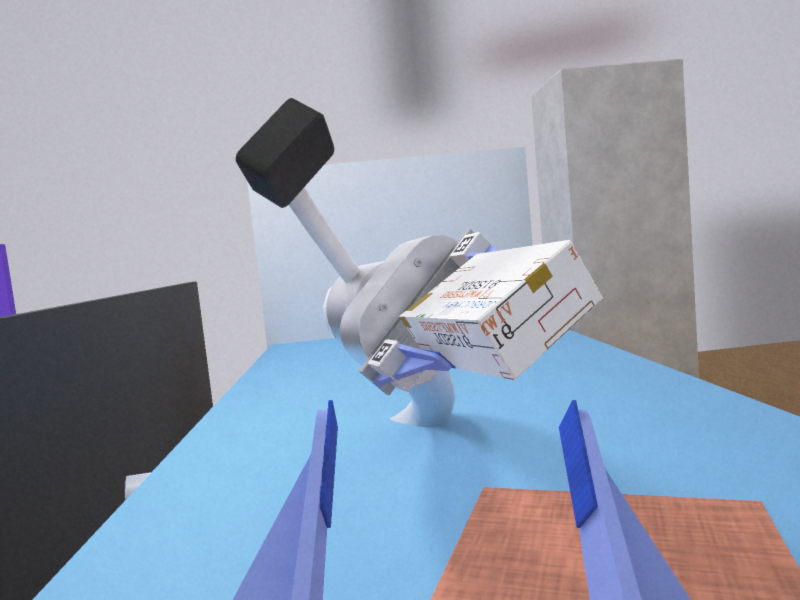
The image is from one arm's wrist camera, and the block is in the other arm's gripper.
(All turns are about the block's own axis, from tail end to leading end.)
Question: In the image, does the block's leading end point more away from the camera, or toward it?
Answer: toward
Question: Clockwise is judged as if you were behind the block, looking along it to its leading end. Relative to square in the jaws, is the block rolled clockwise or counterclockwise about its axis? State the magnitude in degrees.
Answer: 14.0° counterclockwise
